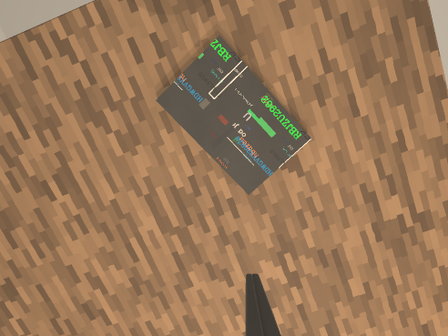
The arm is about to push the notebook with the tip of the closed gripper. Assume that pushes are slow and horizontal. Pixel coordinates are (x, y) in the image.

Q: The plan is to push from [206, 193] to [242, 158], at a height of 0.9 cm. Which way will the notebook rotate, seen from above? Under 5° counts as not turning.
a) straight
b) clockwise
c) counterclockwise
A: c
